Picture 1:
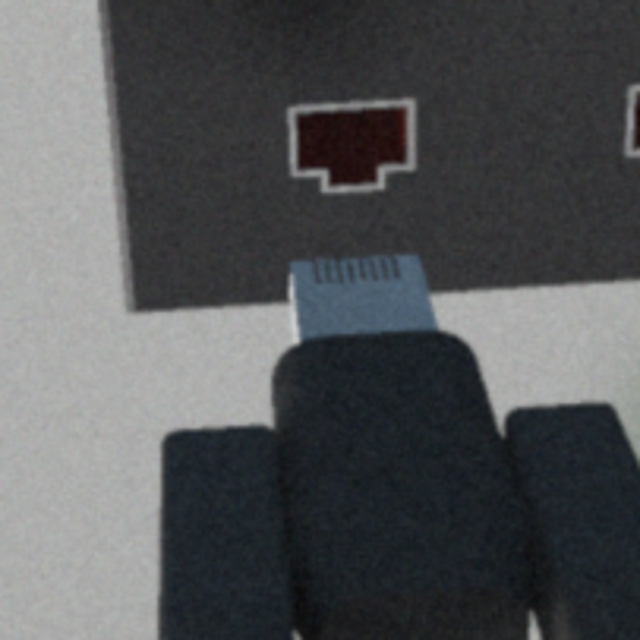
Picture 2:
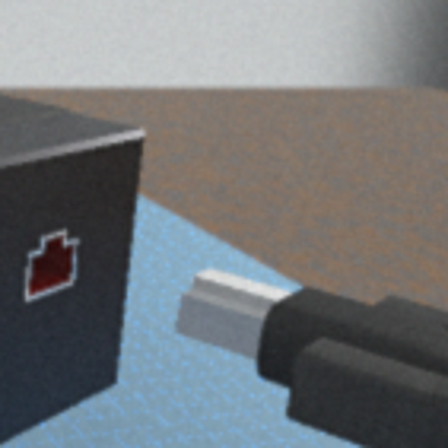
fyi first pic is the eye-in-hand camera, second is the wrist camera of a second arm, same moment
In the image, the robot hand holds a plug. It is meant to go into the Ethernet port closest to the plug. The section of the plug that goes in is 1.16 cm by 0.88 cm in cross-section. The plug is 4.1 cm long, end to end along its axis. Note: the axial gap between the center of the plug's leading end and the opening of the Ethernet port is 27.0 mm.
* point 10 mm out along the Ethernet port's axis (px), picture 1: [363, 184]
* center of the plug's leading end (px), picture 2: [196, 303]
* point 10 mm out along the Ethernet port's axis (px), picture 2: [98, 285]
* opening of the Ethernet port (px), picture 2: [51, 269]
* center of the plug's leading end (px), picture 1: [354, 288]
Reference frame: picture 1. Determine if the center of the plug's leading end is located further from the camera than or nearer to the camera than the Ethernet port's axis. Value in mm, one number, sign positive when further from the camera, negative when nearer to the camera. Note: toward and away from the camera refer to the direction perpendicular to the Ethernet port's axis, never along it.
0.5
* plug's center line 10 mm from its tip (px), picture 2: [252, 321]
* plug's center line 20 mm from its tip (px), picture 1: [382, 433]
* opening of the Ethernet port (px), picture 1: [352, 138]
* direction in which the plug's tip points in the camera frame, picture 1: [-0.04, -0.37, 0.93]
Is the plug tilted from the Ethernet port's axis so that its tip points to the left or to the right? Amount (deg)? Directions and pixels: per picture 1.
0.3° right
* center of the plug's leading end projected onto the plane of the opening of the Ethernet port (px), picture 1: [325, 148]
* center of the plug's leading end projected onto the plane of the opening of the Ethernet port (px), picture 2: [62, 260]
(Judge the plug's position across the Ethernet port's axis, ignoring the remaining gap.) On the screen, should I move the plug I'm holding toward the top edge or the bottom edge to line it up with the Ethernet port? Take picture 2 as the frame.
bottom
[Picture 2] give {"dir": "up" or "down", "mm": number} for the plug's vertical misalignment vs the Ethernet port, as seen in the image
{"dir": "up", "mm": 2.1}
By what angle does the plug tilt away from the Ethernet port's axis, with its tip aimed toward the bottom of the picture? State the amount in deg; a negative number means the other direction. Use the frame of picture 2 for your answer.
0.3
